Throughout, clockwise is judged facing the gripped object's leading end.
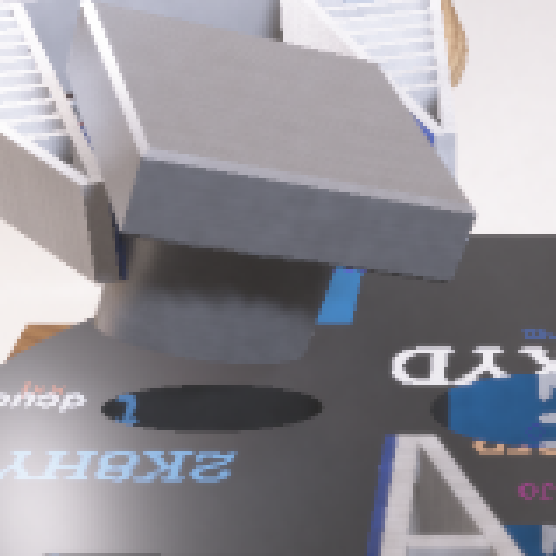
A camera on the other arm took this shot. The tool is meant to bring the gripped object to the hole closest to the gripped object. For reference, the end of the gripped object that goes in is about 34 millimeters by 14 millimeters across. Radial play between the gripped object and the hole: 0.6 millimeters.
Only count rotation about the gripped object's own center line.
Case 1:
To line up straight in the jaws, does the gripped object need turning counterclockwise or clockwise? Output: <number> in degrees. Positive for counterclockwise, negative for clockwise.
-1
